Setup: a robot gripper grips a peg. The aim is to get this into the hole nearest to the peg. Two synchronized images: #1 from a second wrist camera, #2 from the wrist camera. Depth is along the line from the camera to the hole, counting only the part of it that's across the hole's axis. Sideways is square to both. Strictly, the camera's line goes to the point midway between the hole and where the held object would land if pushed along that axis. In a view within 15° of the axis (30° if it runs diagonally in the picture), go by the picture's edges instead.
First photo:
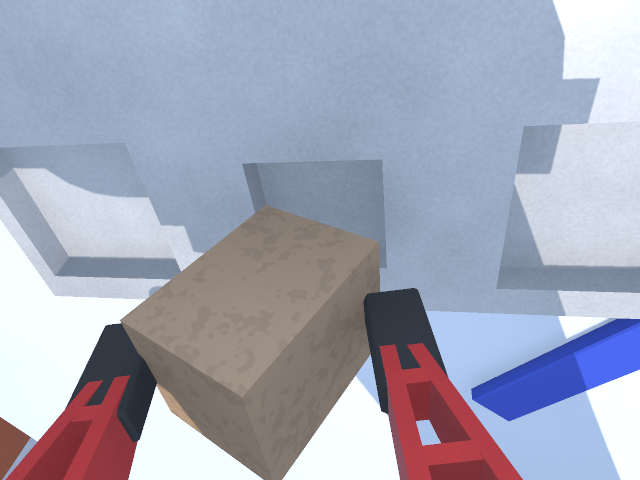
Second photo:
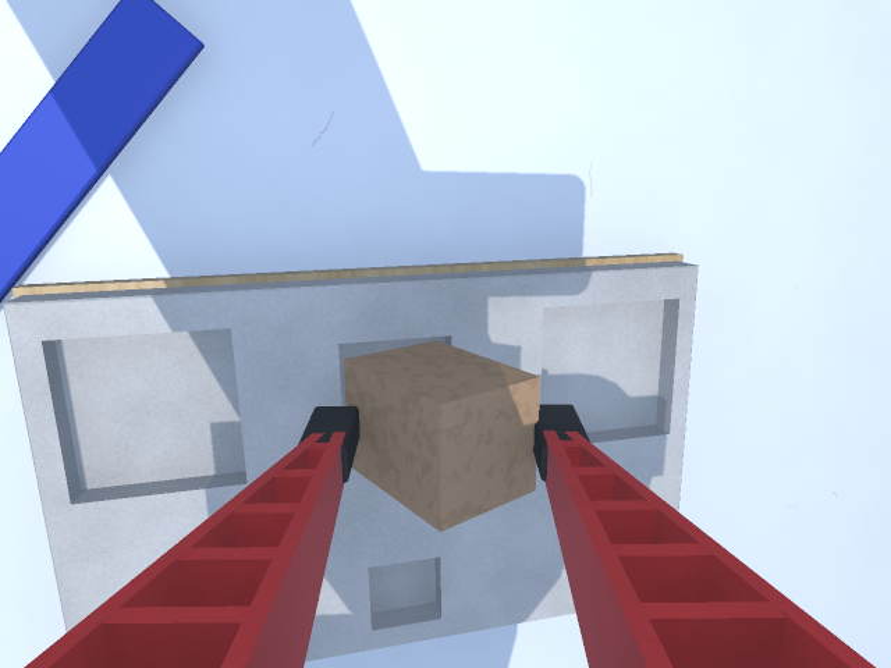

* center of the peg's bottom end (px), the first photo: (324, 272)
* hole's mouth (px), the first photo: (318, 219)
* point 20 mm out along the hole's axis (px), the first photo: (301, 282)
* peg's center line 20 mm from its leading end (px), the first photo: (260, 340)
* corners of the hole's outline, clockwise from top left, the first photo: (241, 163), (382, 159), (386, 268), (269, 265)
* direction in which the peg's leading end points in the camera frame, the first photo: [0.57, -0.55, 0.61]
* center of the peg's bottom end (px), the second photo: (393, 400)
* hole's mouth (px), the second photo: (398, 393)
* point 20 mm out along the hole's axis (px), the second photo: (411, 421)
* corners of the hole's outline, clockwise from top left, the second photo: (338, 344), (451, 335), (453, 439), (344, 451)
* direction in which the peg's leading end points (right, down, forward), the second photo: [-0.62, -0.20, 0.76]
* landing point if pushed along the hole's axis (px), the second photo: (385, 383)
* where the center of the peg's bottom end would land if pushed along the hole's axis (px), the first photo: (334, 230)

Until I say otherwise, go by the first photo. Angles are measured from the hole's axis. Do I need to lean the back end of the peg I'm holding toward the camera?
Yes.

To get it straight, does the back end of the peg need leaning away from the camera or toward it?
Toward the camera

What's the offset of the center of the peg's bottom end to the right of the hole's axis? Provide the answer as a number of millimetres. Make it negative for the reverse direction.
+4.0

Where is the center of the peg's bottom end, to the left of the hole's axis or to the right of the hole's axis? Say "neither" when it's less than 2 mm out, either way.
right

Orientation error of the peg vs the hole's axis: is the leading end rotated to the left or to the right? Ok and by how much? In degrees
24° right

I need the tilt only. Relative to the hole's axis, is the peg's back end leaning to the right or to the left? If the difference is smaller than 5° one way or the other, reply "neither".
left

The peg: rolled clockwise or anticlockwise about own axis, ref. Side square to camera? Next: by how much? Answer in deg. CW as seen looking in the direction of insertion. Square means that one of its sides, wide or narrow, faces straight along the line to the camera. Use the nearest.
35° anticlockwise

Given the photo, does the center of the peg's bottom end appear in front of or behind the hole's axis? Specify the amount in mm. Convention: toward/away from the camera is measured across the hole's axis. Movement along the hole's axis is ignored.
2.1 mm behind

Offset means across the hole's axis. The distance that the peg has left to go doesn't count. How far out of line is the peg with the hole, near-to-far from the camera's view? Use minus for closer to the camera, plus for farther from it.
+2.1 mm
